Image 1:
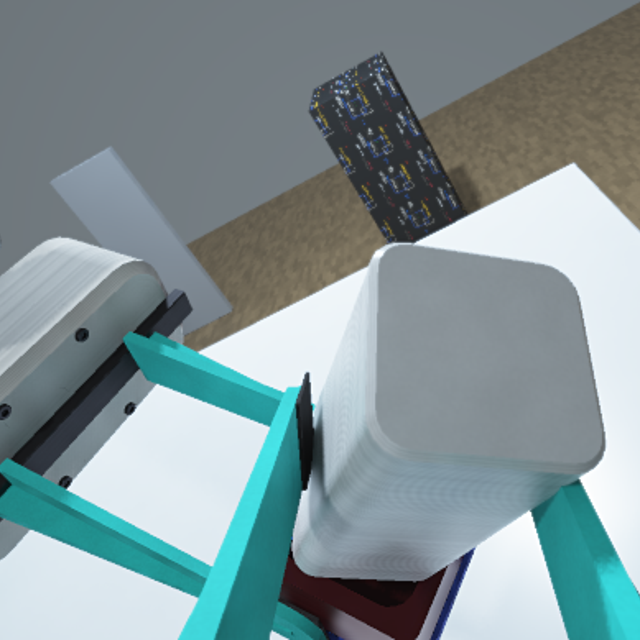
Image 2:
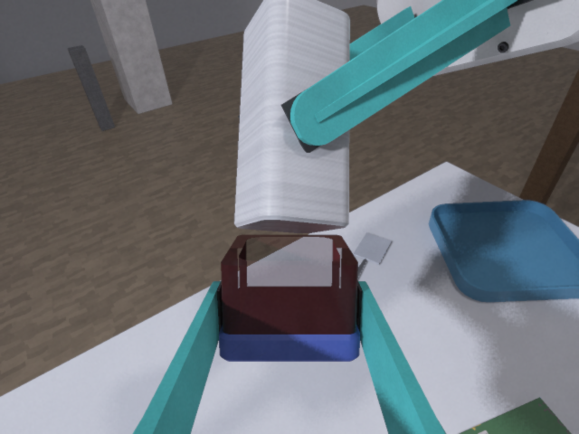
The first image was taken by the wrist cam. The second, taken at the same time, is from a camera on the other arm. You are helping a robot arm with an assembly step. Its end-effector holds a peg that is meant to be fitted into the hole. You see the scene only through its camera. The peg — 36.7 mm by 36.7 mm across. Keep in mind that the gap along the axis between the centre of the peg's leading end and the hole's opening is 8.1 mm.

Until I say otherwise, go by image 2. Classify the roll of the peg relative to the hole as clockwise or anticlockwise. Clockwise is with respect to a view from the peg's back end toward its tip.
Anticlockwise

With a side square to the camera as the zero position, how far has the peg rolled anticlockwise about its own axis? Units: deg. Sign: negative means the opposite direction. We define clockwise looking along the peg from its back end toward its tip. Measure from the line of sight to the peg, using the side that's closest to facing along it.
27
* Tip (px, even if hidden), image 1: (367, 501)
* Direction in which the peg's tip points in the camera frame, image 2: [-0.03, 0.99, -0.15]
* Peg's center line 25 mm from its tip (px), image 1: (390, 470)
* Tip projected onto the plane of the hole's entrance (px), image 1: (369, 514)
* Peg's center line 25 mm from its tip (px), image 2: (291, 166)
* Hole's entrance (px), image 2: (289, 247)
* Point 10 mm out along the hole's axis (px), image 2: (289, 222)

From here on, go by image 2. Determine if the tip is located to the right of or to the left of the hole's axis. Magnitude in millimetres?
0.0 mm

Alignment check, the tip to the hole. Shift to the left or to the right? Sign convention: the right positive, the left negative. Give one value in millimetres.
0.0

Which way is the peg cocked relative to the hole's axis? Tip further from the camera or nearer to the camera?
Nearer

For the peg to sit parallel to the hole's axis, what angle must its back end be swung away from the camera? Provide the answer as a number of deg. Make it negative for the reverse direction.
-18
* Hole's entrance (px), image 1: (369, 514)
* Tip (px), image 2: (289, 227)

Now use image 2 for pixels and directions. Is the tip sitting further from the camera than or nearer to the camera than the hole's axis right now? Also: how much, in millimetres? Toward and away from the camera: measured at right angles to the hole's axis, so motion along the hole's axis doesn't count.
0.0 mm

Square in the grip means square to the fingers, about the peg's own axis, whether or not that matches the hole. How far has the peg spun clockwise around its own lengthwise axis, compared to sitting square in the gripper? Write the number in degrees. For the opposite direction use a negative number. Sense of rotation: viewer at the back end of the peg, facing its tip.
1
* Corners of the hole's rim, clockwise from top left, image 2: (248, 237), (330, 237), (342, 260), (236, 260)

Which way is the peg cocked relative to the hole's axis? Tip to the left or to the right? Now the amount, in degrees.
2° left

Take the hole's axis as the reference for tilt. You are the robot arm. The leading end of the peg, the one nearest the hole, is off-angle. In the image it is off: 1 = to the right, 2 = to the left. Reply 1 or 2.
2
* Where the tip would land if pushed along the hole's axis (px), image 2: (289, 247)
